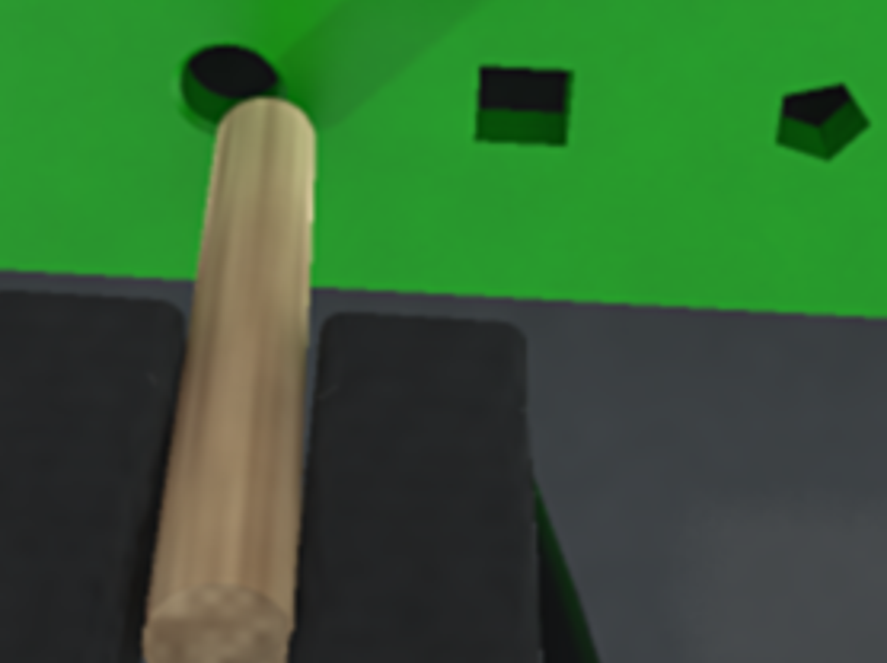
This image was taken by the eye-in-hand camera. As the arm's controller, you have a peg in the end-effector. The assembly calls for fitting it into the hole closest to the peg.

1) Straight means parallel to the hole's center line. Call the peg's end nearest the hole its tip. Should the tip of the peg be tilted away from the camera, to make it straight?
No
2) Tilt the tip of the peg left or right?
Right
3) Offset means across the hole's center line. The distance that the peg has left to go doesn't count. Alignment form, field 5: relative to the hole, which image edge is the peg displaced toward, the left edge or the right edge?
Right edge
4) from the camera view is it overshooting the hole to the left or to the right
to the right
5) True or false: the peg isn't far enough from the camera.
False
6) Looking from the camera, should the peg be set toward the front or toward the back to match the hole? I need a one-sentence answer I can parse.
It should be set toward the front.
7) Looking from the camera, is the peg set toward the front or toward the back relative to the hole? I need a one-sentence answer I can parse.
It is set toward the back.
